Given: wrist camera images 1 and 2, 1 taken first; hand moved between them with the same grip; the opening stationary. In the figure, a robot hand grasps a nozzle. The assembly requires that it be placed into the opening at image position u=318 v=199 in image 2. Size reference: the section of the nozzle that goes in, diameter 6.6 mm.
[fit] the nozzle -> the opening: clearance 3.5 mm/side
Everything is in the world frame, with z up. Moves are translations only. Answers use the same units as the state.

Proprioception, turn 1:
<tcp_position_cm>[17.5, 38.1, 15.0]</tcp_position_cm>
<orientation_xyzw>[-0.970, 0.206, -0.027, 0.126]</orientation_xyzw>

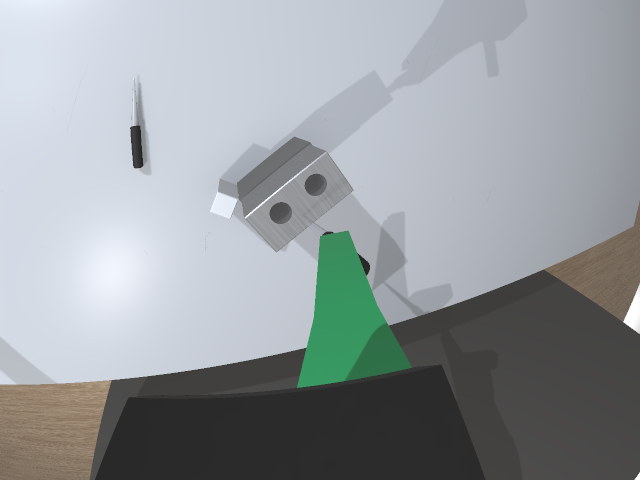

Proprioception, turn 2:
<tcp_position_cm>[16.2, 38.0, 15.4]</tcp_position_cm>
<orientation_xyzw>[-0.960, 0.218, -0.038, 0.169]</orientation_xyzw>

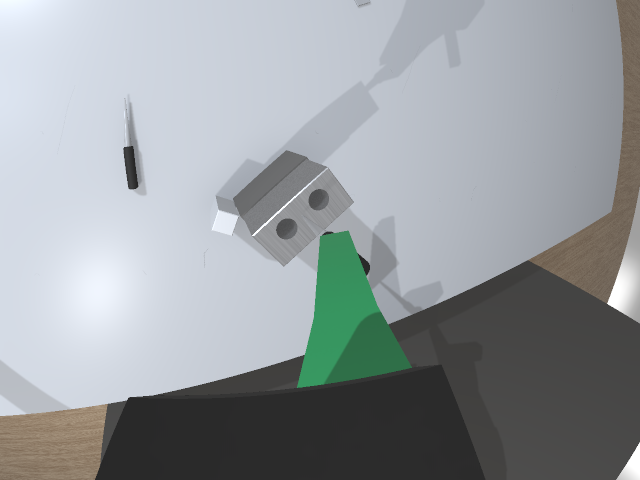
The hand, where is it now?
[16.2, 38.0, 15.4]
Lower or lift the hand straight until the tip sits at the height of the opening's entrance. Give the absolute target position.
[16.2, 38.0, 15.1]
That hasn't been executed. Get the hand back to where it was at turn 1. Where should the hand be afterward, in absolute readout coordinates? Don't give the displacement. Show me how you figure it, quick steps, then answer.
Now at [16.2, 38.0, 15.4]
Move by [1.3, 0.1, -0.4]
x: 16.2 + 1.3 = 17.5
y: 38.0 + 0.1 = 38.1
z: 15.4 - 0.4 = 15.0
=> [17.5, 38.1, 15.0]
